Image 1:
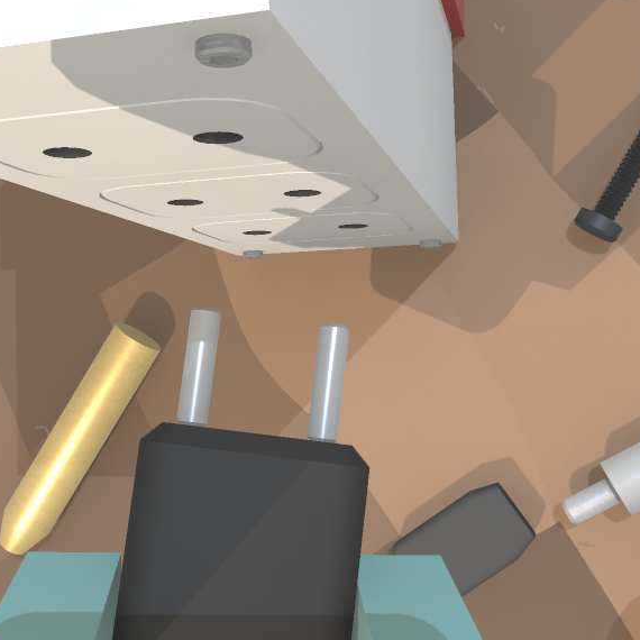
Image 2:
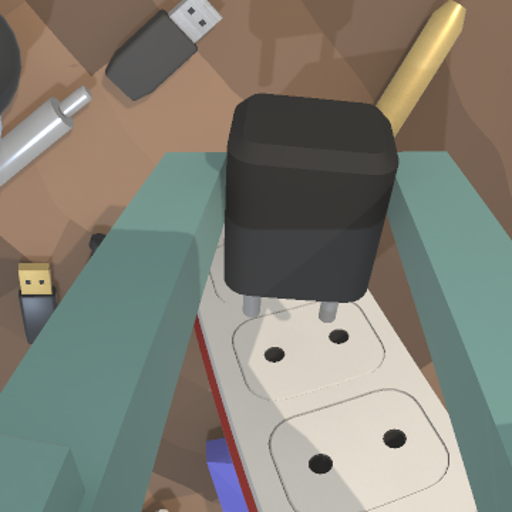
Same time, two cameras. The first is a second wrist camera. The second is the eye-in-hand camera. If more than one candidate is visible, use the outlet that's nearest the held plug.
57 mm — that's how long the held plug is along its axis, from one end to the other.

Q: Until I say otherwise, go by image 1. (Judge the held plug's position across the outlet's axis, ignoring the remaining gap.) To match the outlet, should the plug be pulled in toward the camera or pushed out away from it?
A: Pushed out
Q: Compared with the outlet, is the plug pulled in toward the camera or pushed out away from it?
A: Pulled in
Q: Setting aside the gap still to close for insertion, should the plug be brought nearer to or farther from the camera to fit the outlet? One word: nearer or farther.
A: farther
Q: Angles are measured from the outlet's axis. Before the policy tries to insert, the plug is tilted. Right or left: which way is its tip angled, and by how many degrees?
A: Right, 8.5 degrees
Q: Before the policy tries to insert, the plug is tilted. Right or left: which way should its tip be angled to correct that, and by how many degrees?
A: Left, 8.5 degrees
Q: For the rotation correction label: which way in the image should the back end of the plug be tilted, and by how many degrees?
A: Right, 8.5°
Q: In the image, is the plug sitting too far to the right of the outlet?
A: Yes
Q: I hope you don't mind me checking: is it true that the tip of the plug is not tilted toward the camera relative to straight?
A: Yes
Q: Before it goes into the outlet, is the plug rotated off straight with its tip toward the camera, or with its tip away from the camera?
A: It's rotated with its tip away from the camera.
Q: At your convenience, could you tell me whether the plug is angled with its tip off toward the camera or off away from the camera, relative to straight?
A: Away
